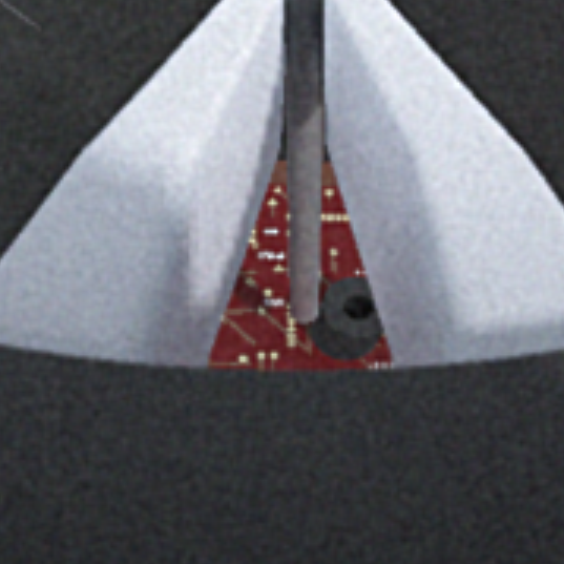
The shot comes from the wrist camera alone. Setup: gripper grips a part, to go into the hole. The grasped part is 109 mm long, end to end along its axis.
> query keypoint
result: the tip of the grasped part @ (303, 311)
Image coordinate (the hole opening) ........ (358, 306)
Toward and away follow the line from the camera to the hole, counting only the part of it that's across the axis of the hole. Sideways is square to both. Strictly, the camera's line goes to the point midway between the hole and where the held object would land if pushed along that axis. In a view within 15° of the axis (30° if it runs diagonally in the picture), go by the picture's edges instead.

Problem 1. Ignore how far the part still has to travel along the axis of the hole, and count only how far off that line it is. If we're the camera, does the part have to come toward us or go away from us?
away from us

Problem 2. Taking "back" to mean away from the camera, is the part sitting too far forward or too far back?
too far forward

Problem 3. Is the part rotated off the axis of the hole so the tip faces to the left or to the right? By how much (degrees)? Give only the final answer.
right, 9.9°
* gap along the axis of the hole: 4 mm
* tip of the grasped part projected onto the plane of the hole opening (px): (301, 317)
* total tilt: 10.3°
